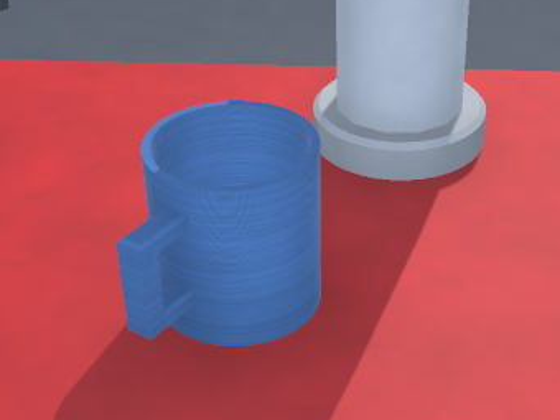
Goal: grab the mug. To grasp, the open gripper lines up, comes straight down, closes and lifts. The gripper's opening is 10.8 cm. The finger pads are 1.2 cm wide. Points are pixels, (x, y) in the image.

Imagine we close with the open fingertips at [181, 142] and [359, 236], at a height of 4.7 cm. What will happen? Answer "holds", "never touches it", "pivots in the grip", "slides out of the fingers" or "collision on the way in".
holds
